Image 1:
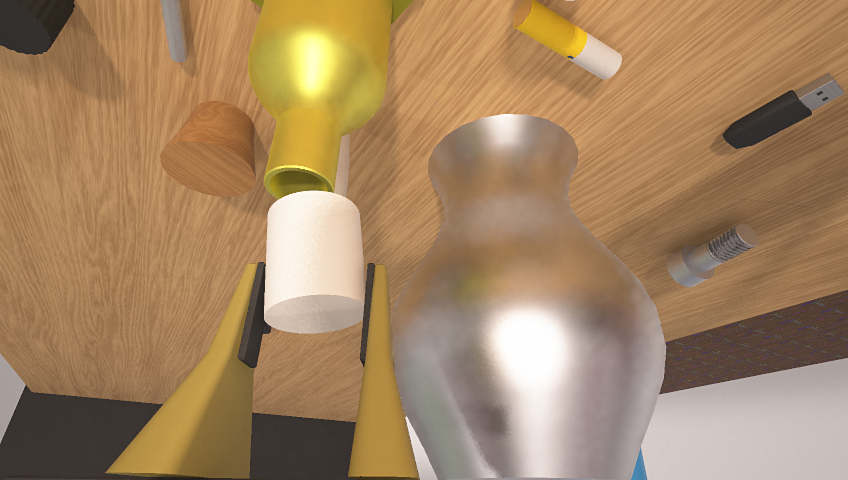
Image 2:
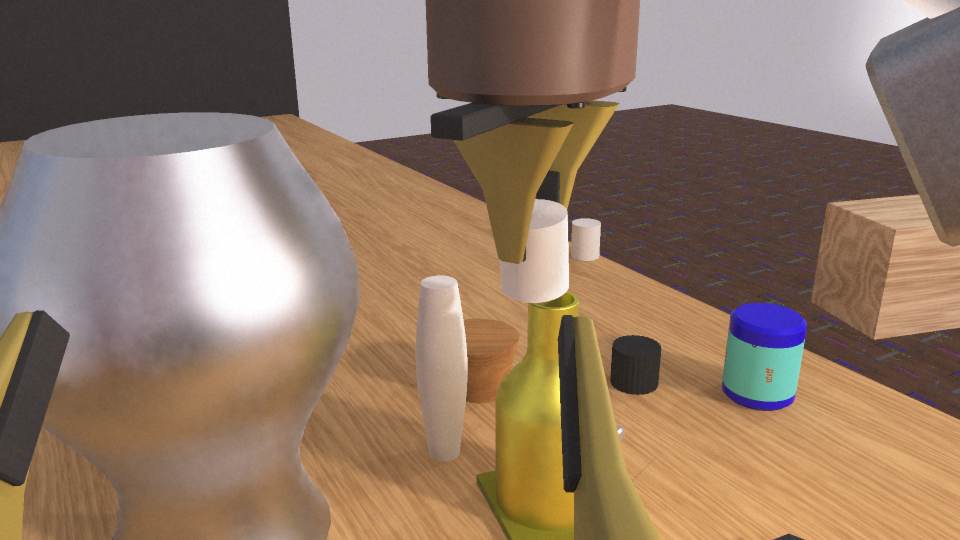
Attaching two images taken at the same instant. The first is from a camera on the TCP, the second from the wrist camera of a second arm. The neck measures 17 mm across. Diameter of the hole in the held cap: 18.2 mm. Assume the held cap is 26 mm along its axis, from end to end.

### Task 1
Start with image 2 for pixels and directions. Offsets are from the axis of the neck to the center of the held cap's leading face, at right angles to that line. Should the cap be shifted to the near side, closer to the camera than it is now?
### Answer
No
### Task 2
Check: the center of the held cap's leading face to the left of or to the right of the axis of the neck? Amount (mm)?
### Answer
Left, 6.1 mm
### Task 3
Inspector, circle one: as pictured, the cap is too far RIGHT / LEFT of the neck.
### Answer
Left
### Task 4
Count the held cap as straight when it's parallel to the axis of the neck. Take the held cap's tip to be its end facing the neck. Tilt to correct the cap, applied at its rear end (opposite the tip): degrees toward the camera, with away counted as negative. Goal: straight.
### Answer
-8.0°
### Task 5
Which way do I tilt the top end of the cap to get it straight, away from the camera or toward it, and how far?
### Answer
Away from the camera, 8.0 degrees
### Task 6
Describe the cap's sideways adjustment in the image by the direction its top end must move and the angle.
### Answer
Right, 3.2°
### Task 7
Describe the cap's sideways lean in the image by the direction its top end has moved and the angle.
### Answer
Left, 3.2°
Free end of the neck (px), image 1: (299,188)
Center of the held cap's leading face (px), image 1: (314,216)
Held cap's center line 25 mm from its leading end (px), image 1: (317,309)
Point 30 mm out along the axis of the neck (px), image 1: (278,302)
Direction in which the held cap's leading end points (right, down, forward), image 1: [-0.14, -0.86, 0.50]
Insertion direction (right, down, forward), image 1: [0.01, -0.87, 0.50]
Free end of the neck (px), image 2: (553,298)
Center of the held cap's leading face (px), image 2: (535,285)
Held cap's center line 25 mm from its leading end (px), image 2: (532,217)
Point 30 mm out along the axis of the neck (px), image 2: (555,213)
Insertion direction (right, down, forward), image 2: [0.01, 0.93, 0.37]
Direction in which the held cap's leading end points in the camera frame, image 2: [0.08, 0.87, 0.49]
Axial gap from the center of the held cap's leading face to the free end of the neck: 5.0 mm
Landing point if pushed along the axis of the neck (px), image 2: (535,299)
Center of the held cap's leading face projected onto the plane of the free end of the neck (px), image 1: (317,200)
